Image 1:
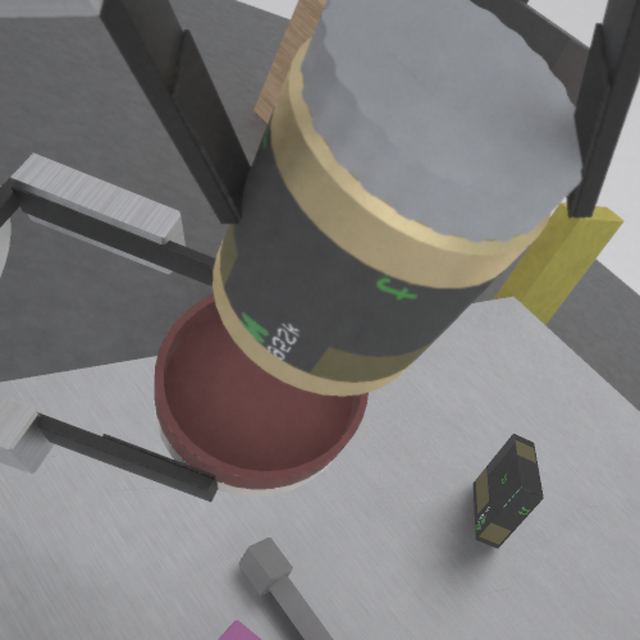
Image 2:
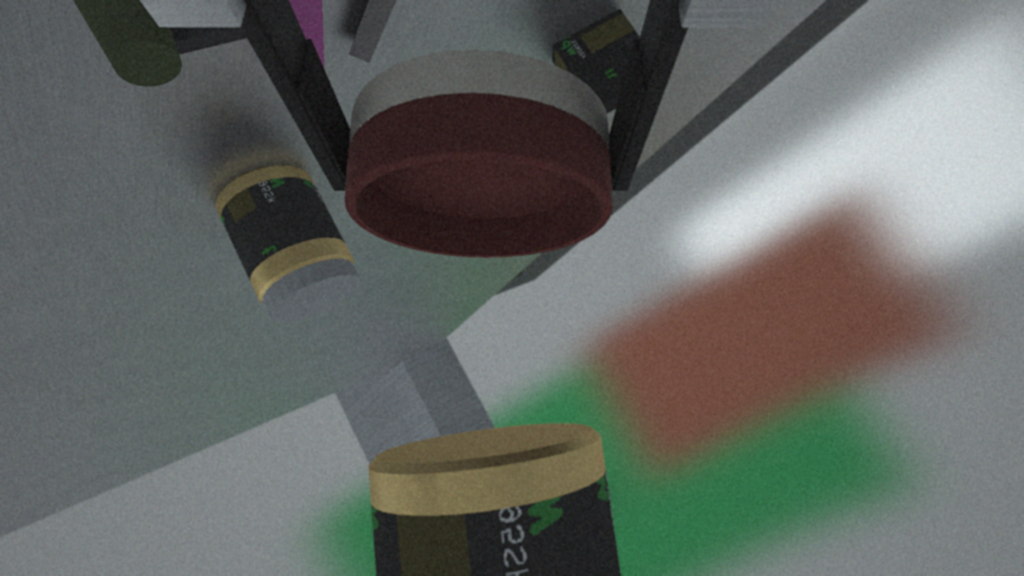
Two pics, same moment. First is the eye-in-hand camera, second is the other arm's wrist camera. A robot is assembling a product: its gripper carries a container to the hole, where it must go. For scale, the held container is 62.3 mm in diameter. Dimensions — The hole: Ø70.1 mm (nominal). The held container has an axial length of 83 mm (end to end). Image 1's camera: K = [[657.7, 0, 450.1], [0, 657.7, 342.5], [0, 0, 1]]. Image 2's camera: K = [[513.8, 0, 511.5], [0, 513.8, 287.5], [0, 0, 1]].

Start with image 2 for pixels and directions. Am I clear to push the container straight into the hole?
No. Swing the container's back end 7 degrees left and 5 degrees toward the camera, pivoting on its leading end. Move the container 6.3 mm toward the camera. Then push it straight in.
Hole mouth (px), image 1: [268, 376]
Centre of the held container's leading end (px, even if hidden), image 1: [323, 300]
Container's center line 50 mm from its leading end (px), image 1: [396, 189]
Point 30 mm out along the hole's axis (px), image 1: [281, 342]
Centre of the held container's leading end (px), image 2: [485, 440]
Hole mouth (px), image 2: [480, 218]
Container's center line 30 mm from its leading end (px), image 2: [498, 556]
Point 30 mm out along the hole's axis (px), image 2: [478, 319]
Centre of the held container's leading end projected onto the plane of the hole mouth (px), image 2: [488, 226]
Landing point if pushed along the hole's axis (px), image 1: [286, 379]
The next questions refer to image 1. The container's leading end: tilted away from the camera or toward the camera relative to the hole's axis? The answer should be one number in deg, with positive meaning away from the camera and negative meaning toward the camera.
-7
